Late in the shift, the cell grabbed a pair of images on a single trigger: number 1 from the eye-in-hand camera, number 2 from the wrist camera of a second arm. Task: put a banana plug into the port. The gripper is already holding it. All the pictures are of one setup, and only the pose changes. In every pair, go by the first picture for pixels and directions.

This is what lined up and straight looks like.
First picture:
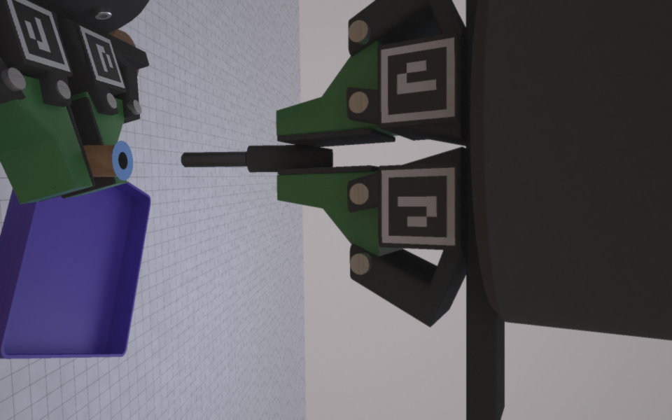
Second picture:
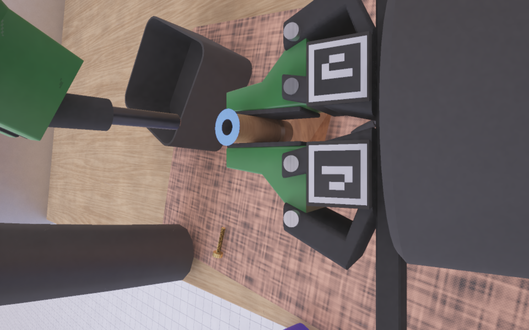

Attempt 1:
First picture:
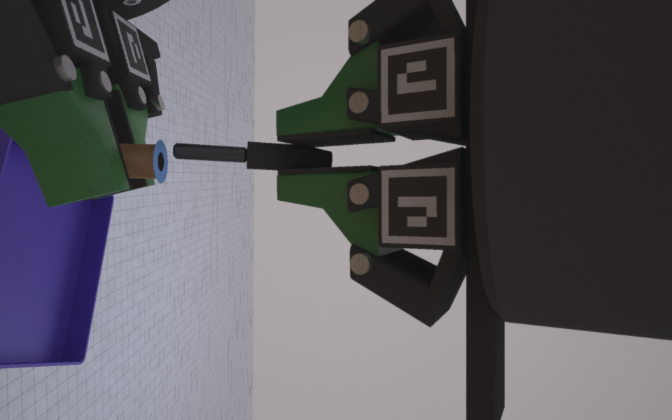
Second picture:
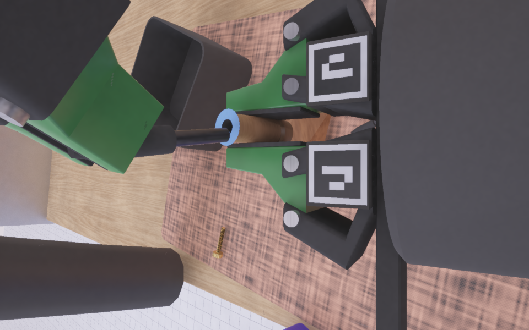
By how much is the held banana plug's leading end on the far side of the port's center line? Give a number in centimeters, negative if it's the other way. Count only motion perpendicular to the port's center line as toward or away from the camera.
0.25
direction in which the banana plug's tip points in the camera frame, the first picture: [-0.98, -0.04, -0.18]

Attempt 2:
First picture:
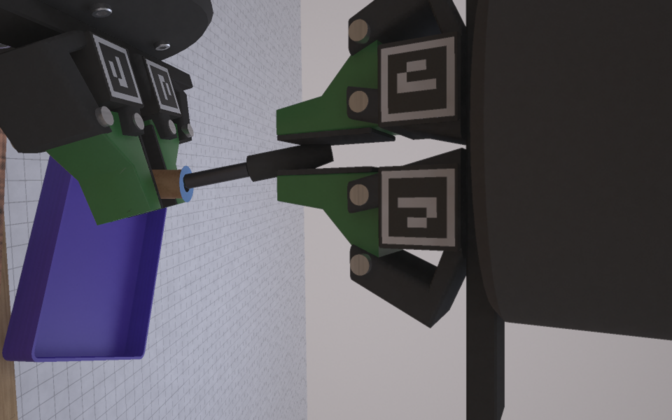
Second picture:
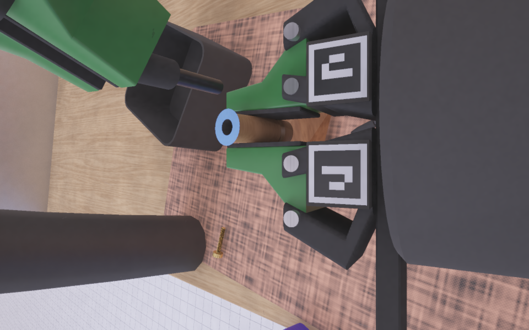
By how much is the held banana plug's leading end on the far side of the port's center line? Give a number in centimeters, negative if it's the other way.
-1.07
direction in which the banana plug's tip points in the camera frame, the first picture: [-0.98, 0.19, 0.06]
